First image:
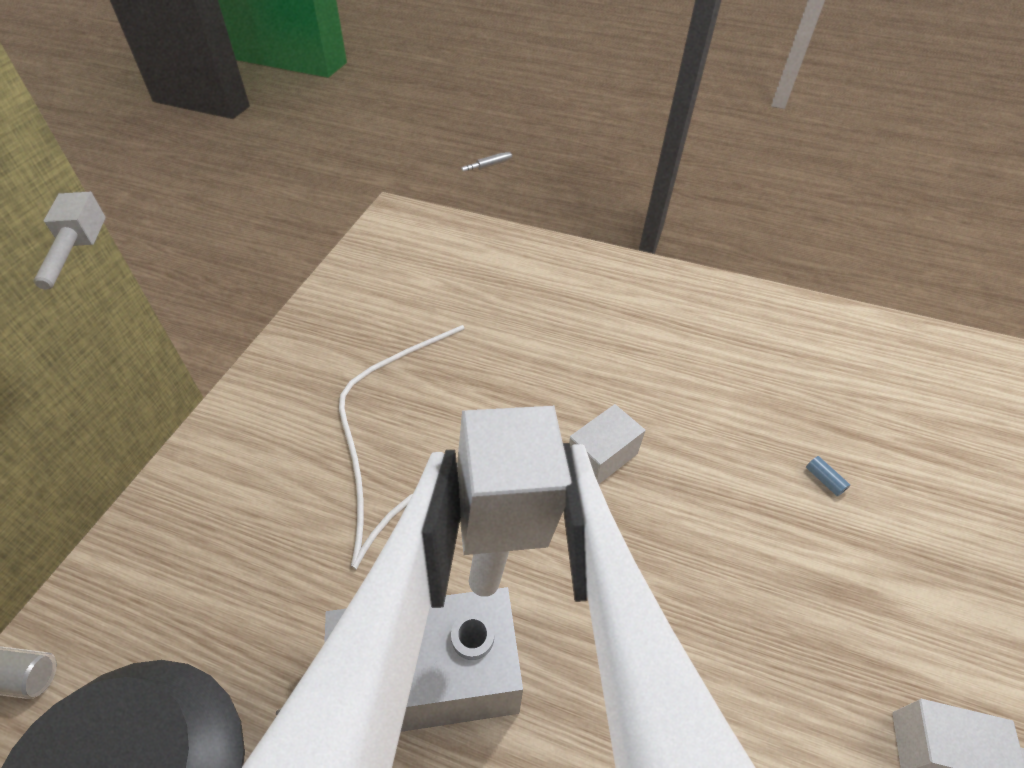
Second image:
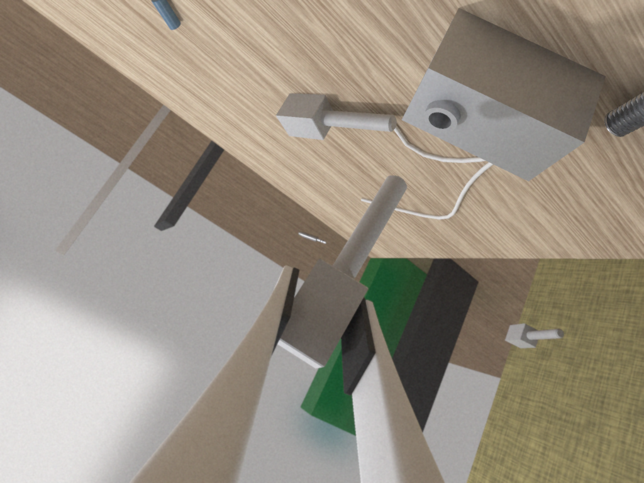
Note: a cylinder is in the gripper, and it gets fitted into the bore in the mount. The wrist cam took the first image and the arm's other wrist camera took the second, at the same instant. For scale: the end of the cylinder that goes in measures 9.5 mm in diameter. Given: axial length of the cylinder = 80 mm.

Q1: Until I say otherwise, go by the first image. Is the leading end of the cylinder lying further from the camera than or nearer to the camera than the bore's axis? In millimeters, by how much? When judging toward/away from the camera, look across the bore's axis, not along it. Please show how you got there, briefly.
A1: The first image: tip at x=483, y=582, bore at x=472, y=633
The second image: tip at x=397, y=181, bore at x=439, y=120
Let g be the gap along the axis, d the offset away from the first image's camera, and s the offset to the right in the first image
s ≈ 4.3 mm
In the first image it looks 14.1 mm out along the axis: 0.31 g + 0.95 d - 0.03 s = 14.1
In the second image it looks 27.5 mm out along the axis: 0.78 g + 0.62 d - 0.11 s = 27.5
Solving: g = 32.3 mm, d = 4.4 mm
So: 4.4 mm further
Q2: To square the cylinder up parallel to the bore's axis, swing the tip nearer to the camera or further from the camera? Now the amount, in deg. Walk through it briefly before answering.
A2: Tip at x=483, y=582
50 mm back along its center line: x=500, y=511
If it were straight, that would be at x=482, y=501
The difference has a component of 10.4 px nearer to the camera
At about 3.7 px/mm, that's 10.4 / 3.7 = 2.8 mm
Its rear end leans asin(2.8 / 50) = 3° that way, so its tip points further from the camera
So: 3° nearer
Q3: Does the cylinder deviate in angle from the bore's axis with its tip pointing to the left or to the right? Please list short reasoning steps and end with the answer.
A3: Tip at x=483, y=582
50 mm back along its center line: x=500, y=511
If it were straight, that would be at x=482, y=501
The difference has a component of 18.0 px to the right
At about 4.13 px/mm, that's 18.0 / 4.13 = 4.4 mm
Its rear end leans asin(4.4 / 50) = 5° that way, so its tip points to the left
So: left
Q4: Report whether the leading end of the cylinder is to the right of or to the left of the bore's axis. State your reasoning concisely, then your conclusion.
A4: Tip at x=483, y=582, bore at x=472, y=633
Gap along the axis ≈ 32.4 mm
Pushed straight in, it lands at x=484, y=619
Its miss has a component of 12.7 px to the right
Scale that way ≈ 2.92 px/mm
Offset = 12.7 / 2.92 = 4.3 mm
So: right
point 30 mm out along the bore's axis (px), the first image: x=470, y=600
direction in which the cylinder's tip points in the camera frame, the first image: [-0.11, 0.60, 0.79]
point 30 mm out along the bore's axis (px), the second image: x=413, y=177
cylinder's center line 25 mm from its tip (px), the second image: x=369, y=228
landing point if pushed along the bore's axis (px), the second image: x=426, y=121
